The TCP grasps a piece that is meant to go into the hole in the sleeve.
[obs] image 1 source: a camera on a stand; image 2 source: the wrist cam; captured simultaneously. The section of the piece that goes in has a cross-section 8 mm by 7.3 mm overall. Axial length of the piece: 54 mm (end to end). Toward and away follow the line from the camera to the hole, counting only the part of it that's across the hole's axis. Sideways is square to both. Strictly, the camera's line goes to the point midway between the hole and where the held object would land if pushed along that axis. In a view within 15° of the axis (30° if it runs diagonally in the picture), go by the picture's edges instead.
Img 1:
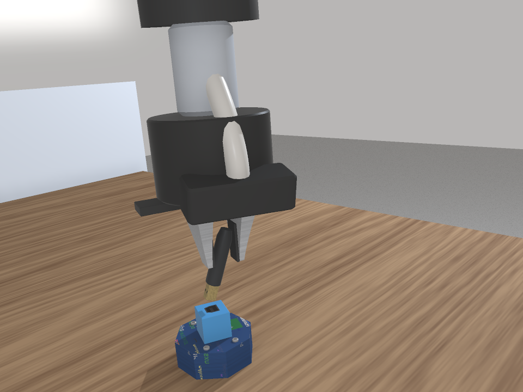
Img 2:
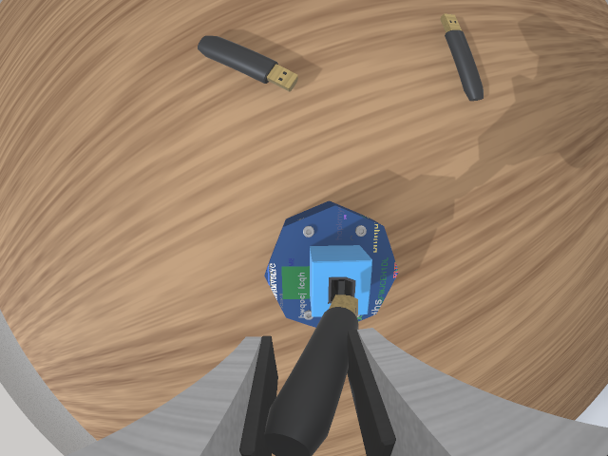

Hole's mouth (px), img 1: (211, 308)
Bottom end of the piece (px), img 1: (209, 298)
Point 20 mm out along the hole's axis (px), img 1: (208, 283)
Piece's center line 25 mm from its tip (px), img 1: (217, 266)
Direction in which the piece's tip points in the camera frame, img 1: [-0.25, 0.96, 0.15]
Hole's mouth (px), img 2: (341, 290)
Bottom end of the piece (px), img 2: (347, 306)
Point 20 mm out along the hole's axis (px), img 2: (353, 320)
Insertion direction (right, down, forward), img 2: [-0.02, -0.19, 0.98]
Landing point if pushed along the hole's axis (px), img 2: (343, 295)
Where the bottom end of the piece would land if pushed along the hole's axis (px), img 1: (210, 307)

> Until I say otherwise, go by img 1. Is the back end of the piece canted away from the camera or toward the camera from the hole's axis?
Away

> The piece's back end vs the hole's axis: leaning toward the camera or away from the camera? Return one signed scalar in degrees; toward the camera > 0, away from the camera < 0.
-4

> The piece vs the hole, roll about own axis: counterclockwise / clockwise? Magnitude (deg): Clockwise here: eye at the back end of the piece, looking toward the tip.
Counterclockwise, 3°

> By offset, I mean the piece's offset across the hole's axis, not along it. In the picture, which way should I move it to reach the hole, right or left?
right

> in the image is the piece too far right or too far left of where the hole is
too far left

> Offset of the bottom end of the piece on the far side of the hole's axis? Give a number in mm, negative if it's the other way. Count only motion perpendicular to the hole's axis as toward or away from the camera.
+2.0

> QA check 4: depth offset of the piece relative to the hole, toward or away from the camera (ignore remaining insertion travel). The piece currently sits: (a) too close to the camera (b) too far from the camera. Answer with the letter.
b
